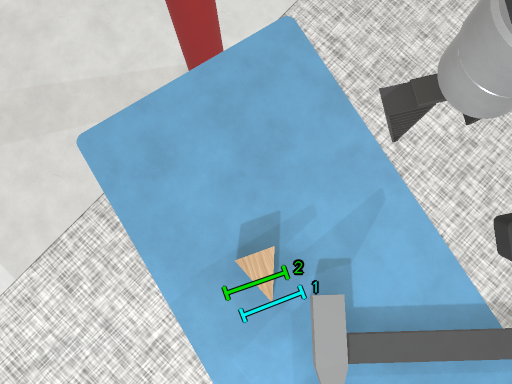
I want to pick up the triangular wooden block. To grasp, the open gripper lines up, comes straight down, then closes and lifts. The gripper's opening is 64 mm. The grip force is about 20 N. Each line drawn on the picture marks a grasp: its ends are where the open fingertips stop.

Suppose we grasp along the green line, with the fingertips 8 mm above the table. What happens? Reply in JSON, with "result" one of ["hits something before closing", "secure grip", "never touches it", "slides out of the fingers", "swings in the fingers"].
{"result": "secure grip"}
